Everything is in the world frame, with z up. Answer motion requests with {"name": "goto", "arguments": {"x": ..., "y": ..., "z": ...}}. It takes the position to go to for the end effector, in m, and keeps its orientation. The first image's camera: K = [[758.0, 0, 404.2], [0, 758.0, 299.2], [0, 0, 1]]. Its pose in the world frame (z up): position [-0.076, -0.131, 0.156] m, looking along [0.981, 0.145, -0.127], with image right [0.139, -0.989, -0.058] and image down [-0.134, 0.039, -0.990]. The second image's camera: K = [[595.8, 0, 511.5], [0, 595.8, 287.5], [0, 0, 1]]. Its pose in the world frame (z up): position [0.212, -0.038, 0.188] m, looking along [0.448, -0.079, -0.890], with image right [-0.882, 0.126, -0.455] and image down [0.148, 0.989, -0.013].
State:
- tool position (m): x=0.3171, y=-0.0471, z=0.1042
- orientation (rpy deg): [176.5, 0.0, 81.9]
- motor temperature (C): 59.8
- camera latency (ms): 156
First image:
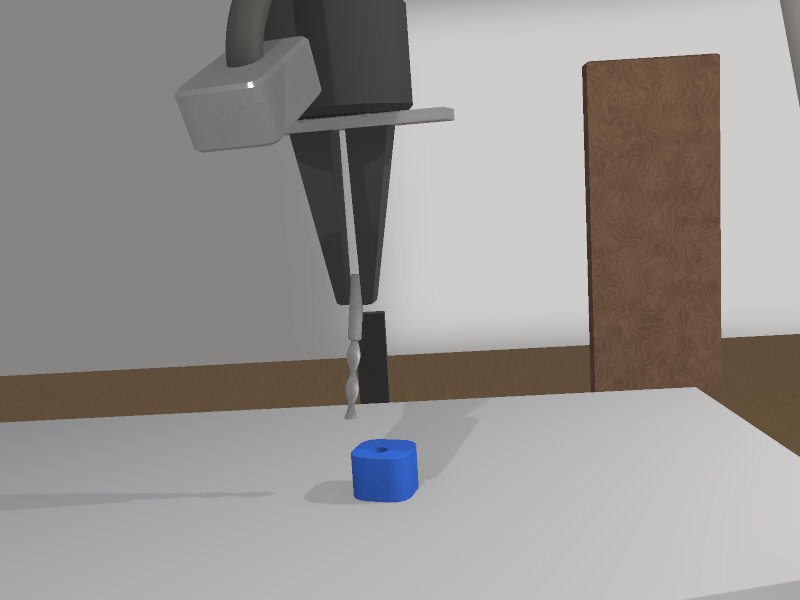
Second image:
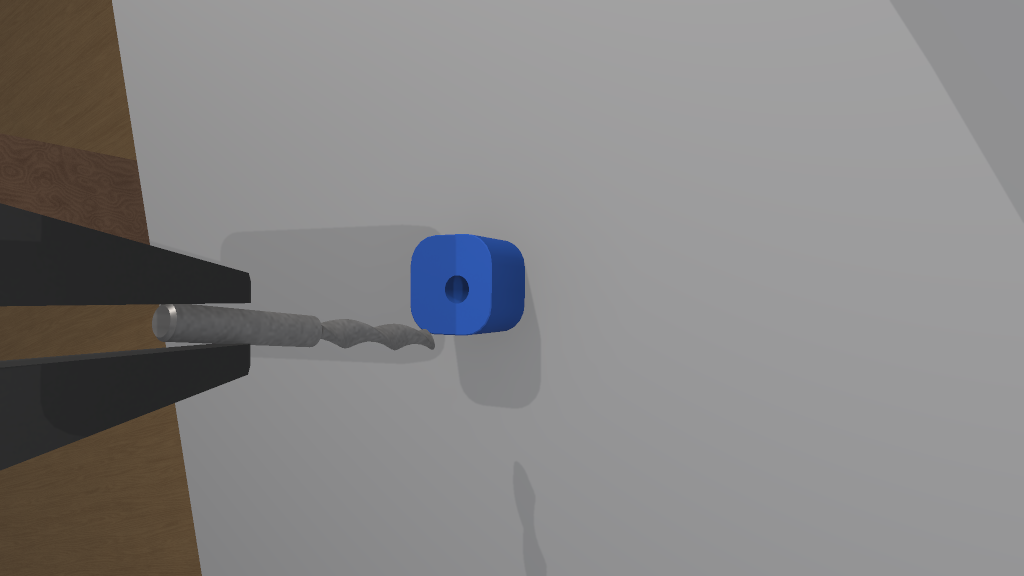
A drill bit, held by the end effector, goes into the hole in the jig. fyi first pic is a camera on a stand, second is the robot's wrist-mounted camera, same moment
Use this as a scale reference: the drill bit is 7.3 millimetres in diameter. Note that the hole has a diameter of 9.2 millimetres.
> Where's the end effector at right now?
x=0.3171, y=-0.0471, z=0.1042
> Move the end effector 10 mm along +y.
{"name": "goto", "arguments": {"x": 0.3171, "y": -0.0371, "z": 0.1042}}
